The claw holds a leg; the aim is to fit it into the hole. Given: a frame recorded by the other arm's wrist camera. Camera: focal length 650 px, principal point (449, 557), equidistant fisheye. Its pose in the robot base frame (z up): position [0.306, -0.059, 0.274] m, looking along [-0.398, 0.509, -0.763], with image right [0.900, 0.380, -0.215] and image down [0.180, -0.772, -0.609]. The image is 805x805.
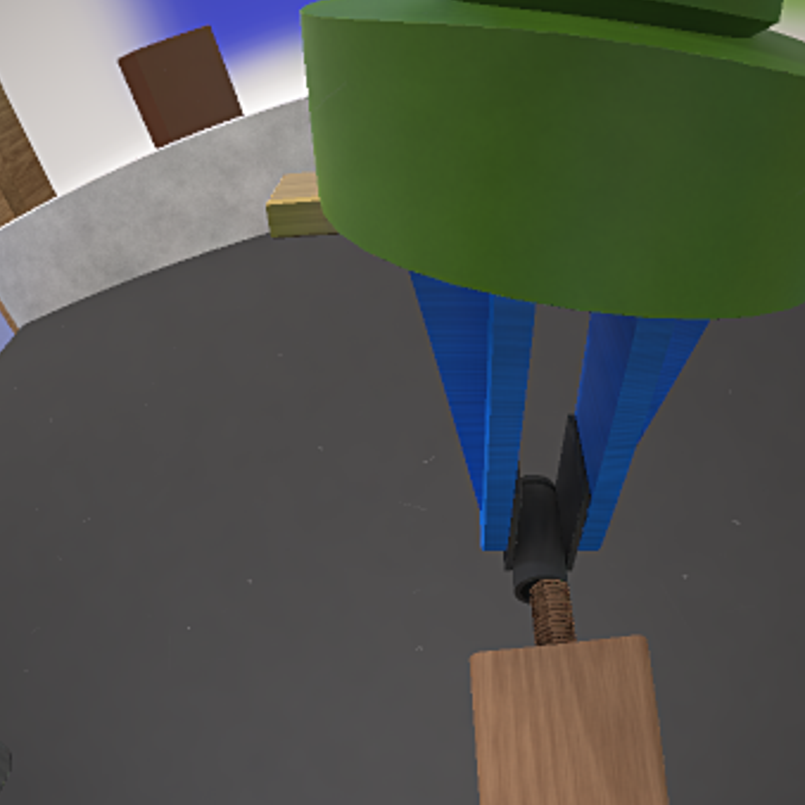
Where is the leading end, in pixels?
(549, 590)
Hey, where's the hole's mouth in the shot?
(541, 590)
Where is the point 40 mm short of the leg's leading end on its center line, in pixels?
(570, 779)
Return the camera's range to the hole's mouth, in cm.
13.0 cm
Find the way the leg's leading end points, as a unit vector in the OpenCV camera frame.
[0.00, -0.74, 0.67]
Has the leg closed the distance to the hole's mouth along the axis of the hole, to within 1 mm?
yes
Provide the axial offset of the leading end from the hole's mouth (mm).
1 mm
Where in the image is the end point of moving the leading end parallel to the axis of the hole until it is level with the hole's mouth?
(549, 588)
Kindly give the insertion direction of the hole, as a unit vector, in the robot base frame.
[-0.38, 0.92, 0.06]
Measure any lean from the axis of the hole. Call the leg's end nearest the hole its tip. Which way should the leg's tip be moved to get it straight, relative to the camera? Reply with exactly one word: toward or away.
toward
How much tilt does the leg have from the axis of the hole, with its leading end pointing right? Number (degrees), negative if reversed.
-0.9
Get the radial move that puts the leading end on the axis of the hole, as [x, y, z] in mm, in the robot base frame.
[-1.5, -0.6, -0.6]
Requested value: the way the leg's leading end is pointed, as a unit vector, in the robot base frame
[-0.40, 0.92, -0.06]
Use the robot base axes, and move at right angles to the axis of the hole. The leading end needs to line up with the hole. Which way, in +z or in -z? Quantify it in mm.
-z, 1 mm
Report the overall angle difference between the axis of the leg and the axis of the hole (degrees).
6.5 degrees
